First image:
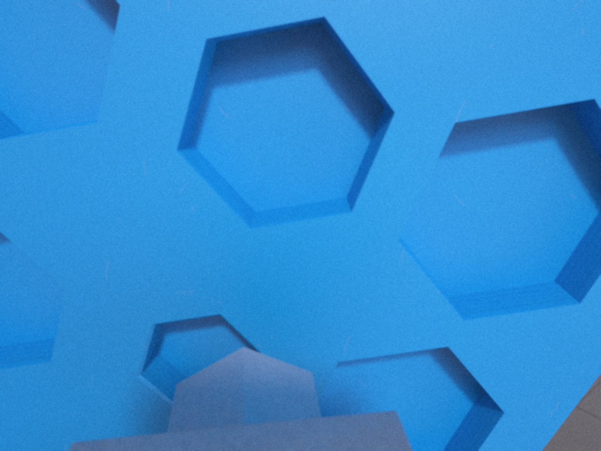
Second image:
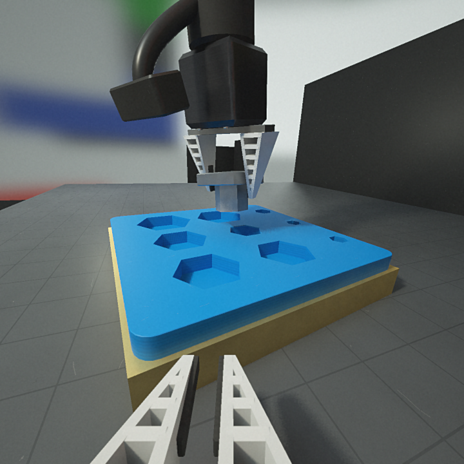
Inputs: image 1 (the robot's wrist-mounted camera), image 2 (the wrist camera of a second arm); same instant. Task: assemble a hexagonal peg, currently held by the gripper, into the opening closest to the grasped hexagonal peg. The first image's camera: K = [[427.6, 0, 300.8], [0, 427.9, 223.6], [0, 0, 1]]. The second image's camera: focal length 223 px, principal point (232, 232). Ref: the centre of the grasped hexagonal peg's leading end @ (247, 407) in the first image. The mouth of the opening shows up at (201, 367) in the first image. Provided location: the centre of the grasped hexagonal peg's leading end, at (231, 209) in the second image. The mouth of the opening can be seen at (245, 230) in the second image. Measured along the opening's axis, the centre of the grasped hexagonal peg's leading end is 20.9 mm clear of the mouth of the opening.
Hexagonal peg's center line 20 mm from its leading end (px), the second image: (231, 191)
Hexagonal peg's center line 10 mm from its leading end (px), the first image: (247, 442)

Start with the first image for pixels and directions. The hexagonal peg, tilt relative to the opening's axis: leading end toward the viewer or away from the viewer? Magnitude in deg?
0°
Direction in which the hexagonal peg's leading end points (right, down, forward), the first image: [-0.12, -0.39, 0.91]

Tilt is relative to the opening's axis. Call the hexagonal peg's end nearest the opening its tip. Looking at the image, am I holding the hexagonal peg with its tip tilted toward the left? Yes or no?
Yes

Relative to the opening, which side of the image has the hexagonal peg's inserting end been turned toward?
Left

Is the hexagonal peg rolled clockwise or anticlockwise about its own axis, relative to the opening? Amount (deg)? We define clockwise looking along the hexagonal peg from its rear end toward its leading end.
20° anticlockwise

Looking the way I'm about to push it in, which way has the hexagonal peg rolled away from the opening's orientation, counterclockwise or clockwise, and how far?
Counterclockwise, 20°.

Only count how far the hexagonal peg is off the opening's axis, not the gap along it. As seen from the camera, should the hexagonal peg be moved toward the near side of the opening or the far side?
far

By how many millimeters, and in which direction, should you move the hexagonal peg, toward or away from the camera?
9.4 mm away from the camera
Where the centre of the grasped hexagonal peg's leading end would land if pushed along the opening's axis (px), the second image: (231, 227)
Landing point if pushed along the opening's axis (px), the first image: (255, 352)
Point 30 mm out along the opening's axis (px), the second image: (246, 203)

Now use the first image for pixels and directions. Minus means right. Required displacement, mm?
14.3 mm

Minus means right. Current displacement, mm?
-14.3 mm
